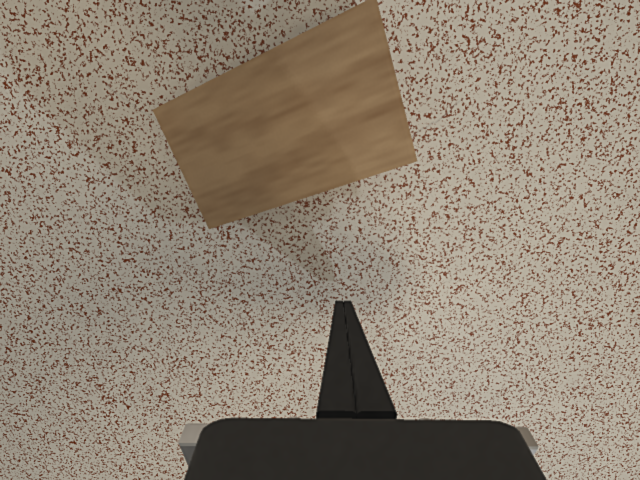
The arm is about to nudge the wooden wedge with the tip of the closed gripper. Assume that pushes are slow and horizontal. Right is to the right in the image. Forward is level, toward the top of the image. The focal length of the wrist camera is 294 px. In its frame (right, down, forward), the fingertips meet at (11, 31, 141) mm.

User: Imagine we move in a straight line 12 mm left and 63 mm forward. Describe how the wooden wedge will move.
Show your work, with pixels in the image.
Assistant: The push goes from (342, 305) to (316, 170).
In the image, it goes mostly up.
The center of mass is at (306, 124).
The push's line passes through the center of mass.
Pushing up, through the center of mass, slides it with almost no turn.
Answer: It slides along with almost no turn.

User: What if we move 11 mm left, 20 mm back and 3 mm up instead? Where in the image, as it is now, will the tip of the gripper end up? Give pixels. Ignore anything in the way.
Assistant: (320, 345)
